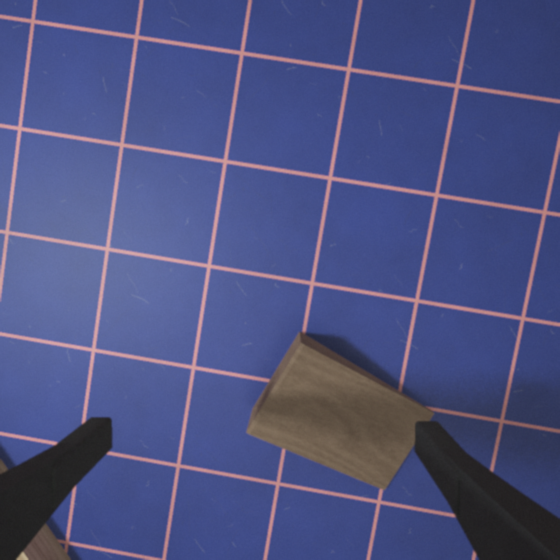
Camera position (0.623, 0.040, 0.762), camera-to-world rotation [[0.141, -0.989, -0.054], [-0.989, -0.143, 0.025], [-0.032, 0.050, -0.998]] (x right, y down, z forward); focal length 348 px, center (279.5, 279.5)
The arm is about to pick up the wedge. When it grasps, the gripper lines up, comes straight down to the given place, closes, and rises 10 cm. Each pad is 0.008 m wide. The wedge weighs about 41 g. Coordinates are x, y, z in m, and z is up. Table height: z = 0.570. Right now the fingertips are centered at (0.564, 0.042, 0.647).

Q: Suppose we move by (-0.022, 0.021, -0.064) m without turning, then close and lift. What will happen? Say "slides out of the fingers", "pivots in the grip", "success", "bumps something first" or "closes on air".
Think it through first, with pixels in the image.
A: Open fingertips: (131, 408) and (324, 410)
Their height above the table: 0.013 m
Way in: a finger hits the wedge at (326, 406).
Answer: bumps something first
